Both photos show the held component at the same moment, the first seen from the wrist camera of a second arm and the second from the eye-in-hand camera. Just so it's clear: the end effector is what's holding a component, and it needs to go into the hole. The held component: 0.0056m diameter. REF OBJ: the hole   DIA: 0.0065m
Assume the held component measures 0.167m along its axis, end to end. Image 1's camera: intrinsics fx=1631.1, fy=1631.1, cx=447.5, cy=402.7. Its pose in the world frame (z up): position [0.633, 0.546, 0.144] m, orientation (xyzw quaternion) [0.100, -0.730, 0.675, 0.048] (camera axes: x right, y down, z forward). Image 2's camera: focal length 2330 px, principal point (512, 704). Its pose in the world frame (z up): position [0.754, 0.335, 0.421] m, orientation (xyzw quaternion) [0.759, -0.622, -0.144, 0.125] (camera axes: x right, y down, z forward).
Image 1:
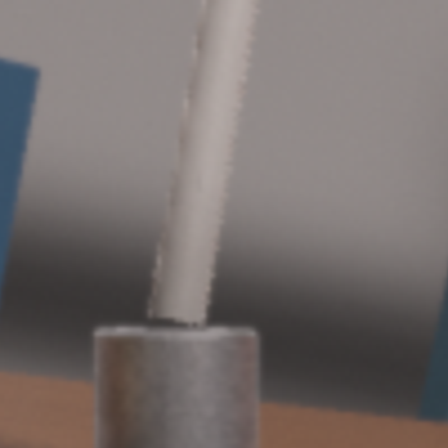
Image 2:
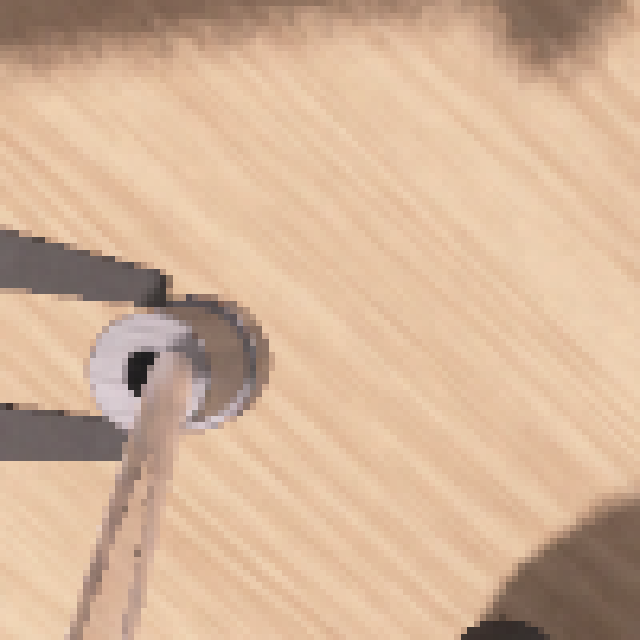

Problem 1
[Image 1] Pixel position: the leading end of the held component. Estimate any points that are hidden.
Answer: (175, 321)
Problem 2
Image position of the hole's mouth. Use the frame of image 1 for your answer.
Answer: (175, 330)
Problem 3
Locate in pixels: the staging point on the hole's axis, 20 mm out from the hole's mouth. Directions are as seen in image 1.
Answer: (175, 127)
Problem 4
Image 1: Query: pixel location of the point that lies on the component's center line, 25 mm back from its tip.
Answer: (216, 81)
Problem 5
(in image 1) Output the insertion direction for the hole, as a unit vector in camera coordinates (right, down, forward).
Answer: [-0.01, 1.00, 0.08]
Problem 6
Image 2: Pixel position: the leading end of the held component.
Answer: (172, 372)
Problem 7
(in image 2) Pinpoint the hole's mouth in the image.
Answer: (148, 373)
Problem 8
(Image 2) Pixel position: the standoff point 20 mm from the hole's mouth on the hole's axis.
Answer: (117, 381)
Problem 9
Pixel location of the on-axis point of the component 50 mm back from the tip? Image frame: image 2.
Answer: (146, 469)
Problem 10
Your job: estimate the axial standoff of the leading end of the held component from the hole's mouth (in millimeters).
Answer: 0.7 mm
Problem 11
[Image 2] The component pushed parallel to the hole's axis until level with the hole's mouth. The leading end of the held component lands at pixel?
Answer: (173, 372)
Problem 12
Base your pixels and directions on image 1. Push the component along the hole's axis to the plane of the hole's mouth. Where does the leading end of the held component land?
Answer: (175, 328)
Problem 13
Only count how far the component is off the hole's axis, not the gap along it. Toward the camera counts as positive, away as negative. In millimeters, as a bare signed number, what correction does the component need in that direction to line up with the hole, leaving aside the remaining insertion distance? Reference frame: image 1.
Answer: 3.2
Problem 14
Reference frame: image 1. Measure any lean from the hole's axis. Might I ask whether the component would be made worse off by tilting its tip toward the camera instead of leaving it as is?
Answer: Yes
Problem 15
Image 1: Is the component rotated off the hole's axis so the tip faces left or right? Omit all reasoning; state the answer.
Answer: Left
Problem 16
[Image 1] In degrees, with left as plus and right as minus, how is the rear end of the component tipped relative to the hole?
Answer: -10°
